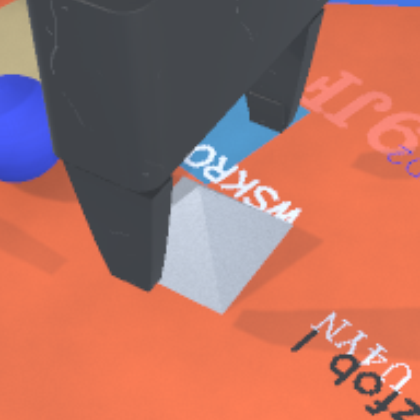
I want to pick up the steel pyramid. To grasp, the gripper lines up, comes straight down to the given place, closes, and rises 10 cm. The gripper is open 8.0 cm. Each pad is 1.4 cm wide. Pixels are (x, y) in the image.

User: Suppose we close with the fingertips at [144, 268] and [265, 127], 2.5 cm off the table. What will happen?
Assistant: It slips out of the fingers as they lift.
